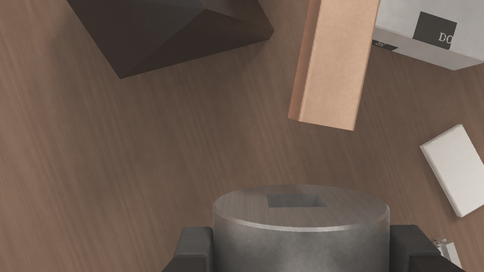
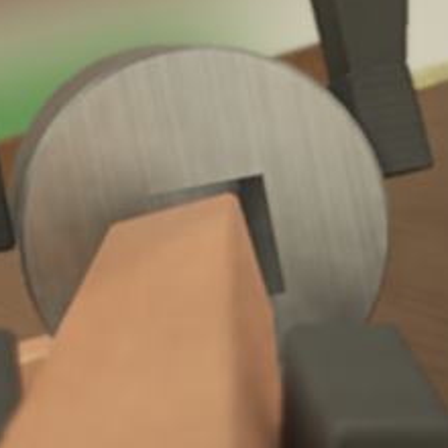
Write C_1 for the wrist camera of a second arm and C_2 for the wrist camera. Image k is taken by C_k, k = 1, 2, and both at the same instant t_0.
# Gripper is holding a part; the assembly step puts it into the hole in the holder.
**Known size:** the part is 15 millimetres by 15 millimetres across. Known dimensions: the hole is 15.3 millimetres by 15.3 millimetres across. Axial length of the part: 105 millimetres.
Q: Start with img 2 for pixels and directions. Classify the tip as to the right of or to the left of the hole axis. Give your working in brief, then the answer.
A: Tip at (189, 273), hole at (215, 244)
Gap along the axis ≈ 21.3 mm
Pushed straight in, it lands at (163, 247)
Its miss has a component of 52.0 px to the left
Scale that way ≈ 7.93 px/mm
Offset = 52.0 / 7.93 = 6.6 mm
=> left
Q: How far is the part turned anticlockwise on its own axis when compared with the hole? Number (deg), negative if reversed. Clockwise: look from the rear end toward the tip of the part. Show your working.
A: Across its tip, its midline runs from (125, 290) to (255, 256)
Matched to the hole, that would run from (124, 283) to (256, 262)
So it's rolled about 6° anticlockwise
=> 6
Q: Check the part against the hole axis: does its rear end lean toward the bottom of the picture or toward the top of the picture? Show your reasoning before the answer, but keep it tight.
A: Tip at (189, 273)
50 mm back along its center line: (171, 389)
If it were straight, that would be at (287, 367)
The difference has a component of 24.2 px toward the bottom of the picture
At about 12.55 px/mm, that's 24.2 / 12.55 = 1.9 mm
Its rear end leans asin(1.9 / 50) = 2° that way, so its tip points toward the top of the picture
=> down
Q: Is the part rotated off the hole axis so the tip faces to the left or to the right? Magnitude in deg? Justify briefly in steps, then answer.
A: Tip at (189, 273)
50 mm back along its center line: (171, 389)
If it were straight, that would be at (287, 367)
The difference has a component of 114.7 px to the left
At about 12.43 px/mm, that's 114.7 / 12.43 = 9.2 mm
Its rear end leans asin(9.2 / 50) = 11° that way, so its tip points to the right
=> right, 11°
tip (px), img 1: (318, 123)
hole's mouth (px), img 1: (294, 200)
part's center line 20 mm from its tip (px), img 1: (333, 50)
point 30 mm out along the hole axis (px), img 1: (294, 92)
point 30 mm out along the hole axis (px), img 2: (264, 281)
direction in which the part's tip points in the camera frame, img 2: [0.18, 0.00, 0.98]
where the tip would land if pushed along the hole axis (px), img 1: (318, 200)
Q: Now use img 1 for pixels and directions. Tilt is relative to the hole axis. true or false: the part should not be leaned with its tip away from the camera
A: false
